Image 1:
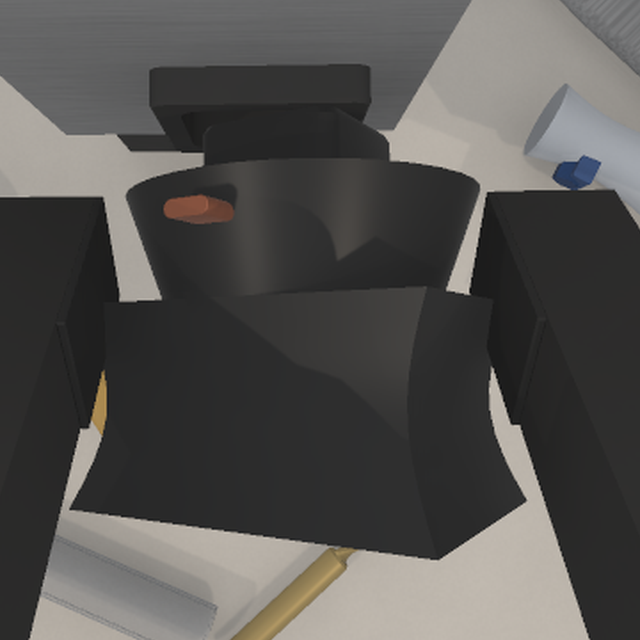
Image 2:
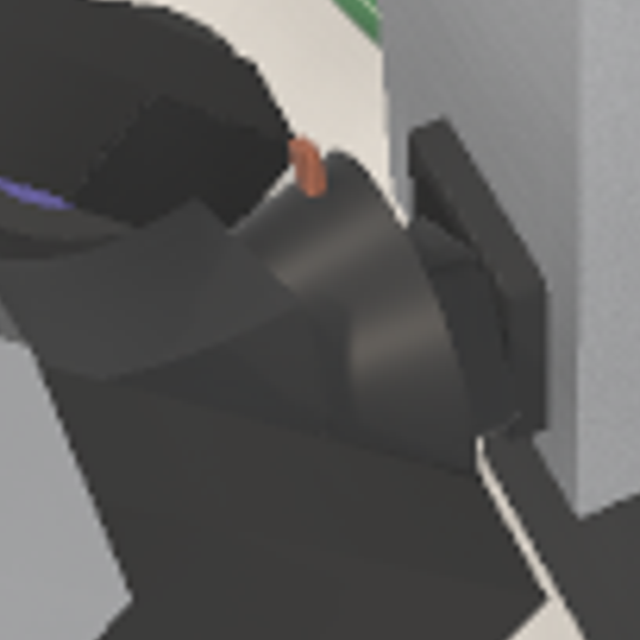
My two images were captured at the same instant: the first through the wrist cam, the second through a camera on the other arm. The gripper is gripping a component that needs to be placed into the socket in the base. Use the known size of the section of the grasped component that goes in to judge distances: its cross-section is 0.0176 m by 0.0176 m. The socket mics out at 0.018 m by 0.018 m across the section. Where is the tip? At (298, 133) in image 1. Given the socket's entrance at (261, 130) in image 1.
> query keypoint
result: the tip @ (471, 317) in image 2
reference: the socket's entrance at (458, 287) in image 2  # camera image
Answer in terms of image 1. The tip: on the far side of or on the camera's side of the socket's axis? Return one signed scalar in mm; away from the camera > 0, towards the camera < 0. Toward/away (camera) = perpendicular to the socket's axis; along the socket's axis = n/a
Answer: -0.6
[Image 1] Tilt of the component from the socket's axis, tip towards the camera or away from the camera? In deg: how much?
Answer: Away, 2 degrees
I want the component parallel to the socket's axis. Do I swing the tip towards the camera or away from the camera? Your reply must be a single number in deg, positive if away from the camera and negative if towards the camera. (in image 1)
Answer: -2
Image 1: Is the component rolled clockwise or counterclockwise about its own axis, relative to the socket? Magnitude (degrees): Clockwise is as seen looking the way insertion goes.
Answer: Counterclockwise, 31 degrees
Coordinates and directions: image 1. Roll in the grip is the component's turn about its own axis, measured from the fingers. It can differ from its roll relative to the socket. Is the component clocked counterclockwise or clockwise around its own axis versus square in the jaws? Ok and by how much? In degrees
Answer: Counterclockwise, 31 degrees
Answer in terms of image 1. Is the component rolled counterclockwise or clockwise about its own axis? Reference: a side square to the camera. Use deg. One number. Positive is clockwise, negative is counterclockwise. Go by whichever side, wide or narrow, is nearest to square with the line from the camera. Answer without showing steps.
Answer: -29
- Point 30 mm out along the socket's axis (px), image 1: (264, 382)
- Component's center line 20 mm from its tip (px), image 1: (300, 299)
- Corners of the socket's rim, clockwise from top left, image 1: (178, 111), (342, 109), (331, 146), (195, 148)
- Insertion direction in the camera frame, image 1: [-0.01, -0.99, 0.14]
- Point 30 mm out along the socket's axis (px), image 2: (172, 395)
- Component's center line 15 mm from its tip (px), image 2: (329, 367)
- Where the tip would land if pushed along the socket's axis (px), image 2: (476, 315)
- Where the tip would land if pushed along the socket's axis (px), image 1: (298, 129)
